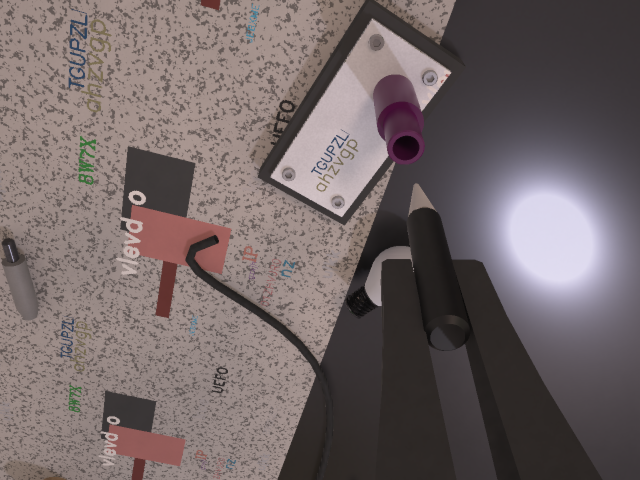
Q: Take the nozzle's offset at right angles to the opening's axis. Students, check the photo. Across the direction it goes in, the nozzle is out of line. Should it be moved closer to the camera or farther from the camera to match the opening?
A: Farther
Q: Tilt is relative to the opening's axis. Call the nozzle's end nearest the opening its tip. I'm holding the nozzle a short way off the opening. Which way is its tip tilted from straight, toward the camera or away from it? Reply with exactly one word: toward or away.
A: away
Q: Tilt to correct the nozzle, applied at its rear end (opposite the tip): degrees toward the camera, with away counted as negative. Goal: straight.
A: -3°
